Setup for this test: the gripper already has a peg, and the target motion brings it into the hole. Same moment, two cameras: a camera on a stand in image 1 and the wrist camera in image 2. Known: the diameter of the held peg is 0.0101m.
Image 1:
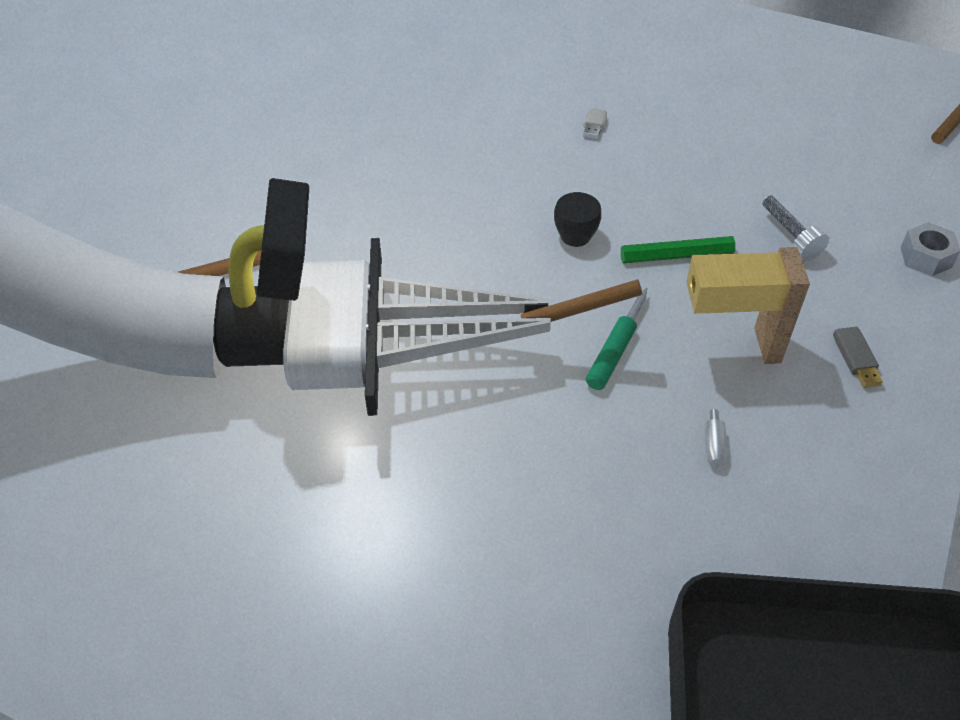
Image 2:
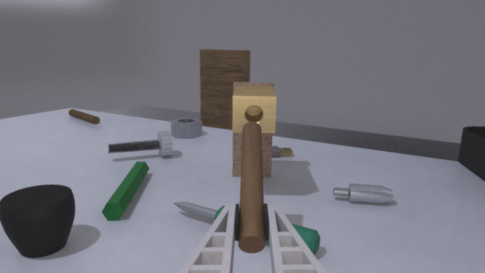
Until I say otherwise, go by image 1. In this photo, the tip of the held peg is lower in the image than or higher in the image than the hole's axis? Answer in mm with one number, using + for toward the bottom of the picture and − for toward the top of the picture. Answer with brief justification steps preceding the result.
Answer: Tip at (640, 287), hole at (693, 284)
Gap along the axis ≈ 31.7 mm
Pushed straight in, it lands at (692, 285)
Its miss has a component of 0.7 px toward the bottom of the picture
Scale that way ≈ 1.65 px/mm
Offset = 0.7 / 1.65 = 0.4 mm
So: 0.4
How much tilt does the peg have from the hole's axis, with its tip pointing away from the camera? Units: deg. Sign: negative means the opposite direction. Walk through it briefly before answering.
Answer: If it were straight, the peg would be seen about 79° from end-on
It's seen about 95° from end-on
Its rear end leans 95 - 79 = 16° further from the camera, so its tip points nearer to the camera
So: -16
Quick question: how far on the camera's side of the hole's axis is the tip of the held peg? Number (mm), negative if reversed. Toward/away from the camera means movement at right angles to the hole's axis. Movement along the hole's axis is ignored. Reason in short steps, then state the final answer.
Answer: Tip at (640, 287), hole at (693, 284)
Gap along the axis ≈ 31.7 mm
Pushed straight in, it lands at (692, 285)
Its miss has a component of 1.0 px further from the camera
Scale that way ≈ 0.39 px/mm
Offset = 1.0 / 0.39 = 2.6 mm
So: -2.6
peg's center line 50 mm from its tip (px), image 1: (562, 310)
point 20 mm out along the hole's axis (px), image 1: (660, 285)
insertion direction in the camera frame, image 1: [1.00, -0.04, 0.03]
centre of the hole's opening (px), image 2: (254, 114)
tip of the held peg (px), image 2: (251, 129)
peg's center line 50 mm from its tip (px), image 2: (251, 195)
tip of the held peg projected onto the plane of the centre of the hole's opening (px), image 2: (251, 118)
